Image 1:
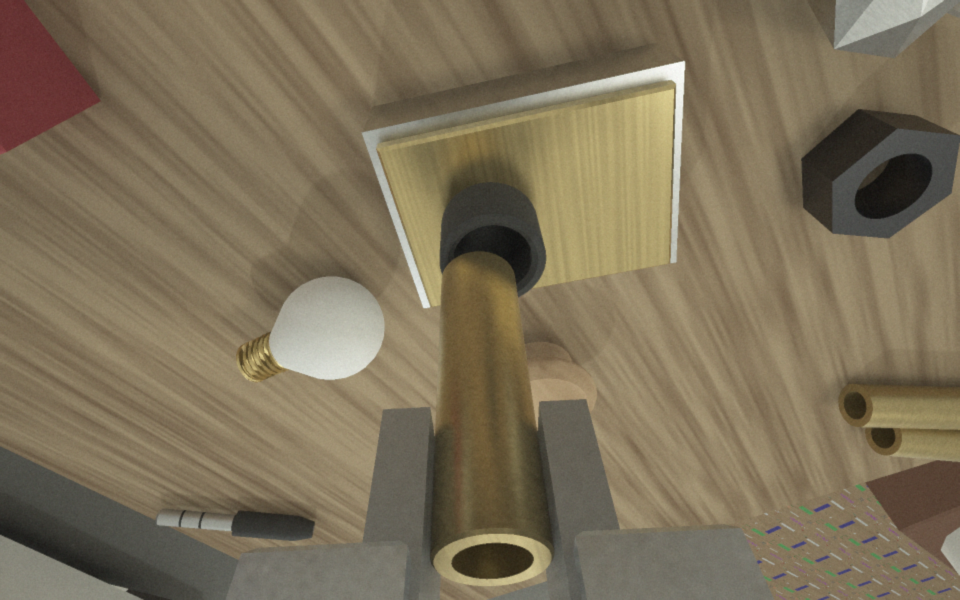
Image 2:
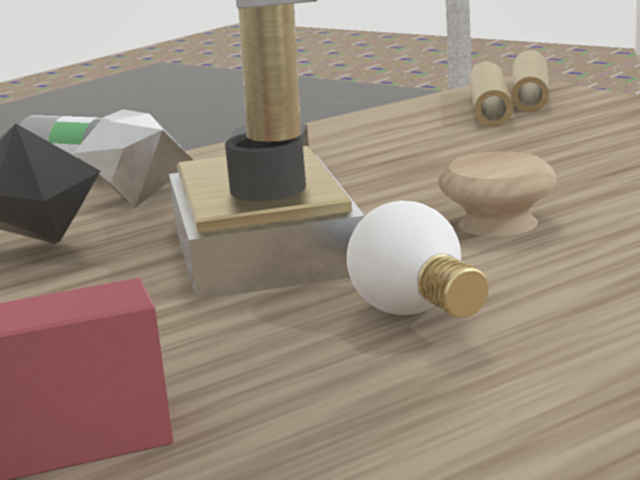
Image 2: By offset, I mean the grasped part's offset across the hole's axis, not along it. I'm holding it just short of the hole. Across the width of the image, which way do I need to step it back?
To the left.

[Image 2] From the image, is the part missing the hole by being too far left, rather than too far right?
No

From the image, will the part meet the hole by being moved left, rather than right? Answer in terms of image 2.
Yes

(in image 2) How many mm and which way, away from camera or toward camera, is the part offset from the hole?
3.1 mm toward the camera.

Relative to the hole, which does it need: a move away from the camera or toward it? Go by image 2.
away

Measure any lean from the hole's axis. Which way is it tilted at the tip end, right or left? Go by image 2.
left

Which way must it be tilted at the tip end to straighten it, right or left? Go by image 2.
right
